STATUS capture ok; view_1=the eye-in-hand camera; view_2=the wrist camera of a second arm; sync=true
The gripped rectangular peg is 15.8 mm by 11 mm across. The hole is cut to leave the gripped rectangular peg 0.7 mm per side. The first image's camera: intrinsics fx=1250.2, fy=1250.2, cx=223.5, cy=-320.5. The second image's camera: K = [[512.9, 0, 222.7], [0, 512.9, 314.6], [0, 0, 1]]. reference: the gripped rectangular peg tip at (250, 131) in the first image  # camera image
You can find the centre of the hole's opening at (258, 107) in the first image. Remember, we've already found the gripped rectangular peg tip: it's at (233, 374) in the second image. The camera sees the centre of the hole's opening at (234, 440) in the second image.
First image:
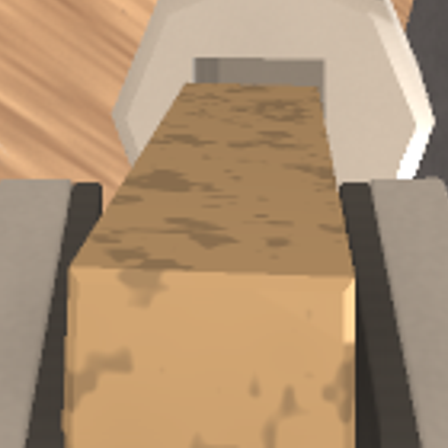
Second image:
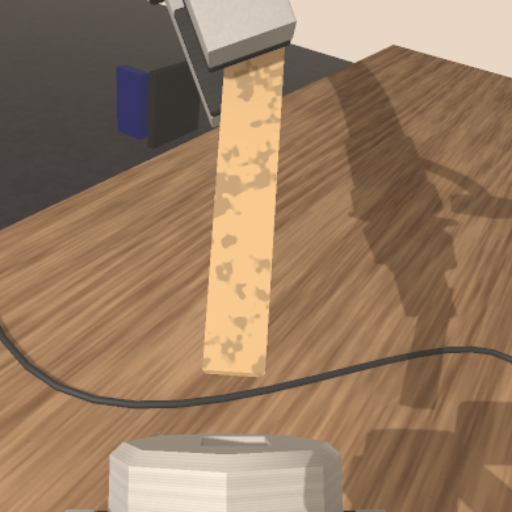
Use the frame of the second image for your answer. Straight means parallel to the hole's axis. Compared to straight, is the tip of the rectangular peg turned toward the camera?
No
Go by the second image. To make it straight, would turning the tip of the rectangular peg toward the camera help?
Yes
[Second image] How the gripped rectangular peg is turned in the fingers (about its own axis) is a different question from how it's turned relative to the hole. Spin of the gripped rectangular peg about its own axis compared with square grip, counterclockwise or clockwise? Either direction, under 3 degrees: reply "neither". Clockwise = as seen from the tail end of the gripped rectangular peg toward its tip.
neither
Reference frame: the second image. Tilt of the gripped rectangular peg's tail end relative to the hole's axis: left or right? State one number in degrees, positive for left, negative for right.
-4
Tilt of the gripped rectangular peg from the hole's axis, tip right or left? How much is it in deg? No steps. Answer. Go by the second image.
4 degrees left
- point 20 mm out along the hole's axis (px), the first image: (245, 145)
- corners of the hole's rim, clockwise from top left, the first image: (192, 57), (324, 59), (325, 158), (192, 155)
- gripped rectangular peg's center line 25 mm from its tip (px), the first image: (243, 172)
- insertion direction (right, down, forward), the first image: [0.10, 0.12, 0.99]
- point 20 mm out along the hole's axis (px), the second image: (234, 334)
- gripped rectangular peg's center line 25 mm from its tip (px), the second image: (241, 245)
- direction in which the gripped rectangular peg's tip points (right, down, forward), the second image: [-0.07, 0.99, -0.10]
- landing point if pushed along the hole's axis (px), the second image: (233, 440)
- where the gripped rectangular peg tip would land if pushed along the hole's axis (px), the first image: (258, 109)
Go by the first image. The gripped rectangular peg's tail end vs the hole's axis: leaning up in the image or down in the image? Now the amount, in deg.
4 degrees up
